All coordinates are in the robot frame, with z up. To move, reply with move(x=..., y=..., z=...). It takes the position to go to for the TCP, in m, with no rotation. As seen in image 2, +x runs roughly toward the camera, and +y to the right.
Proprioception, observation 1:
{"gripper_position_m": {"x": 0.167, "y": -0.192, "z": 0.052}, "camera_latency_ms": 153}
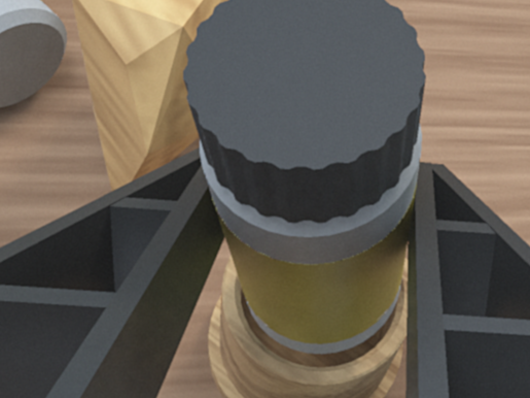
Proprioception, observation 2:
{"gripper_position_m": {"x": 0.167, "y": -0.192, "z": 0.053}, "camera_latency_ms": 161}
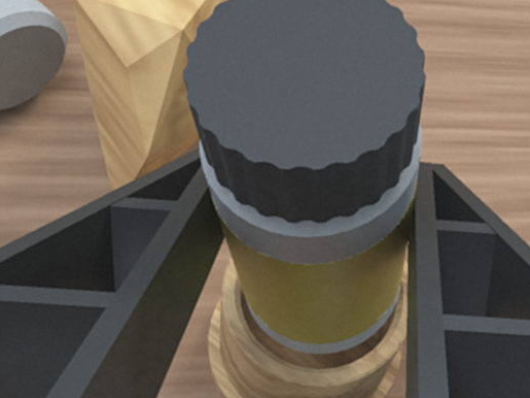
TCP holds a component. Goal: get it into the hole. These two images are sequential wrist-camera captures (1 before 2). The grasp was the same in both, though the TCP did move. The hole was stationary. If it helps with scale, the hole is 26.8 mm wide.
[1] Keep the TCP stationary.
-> move(x=0.167, y=-0.192, z=0.053)
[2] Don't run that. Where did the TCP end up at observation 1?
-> {"x": 0.167, "y": -0.192, "z": 0.052}
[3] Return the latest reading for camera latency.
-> 161 ms
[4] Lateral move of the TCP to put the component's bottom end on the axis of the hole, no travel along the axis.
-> move(x=0.167, y=-0.192, z=0.053)
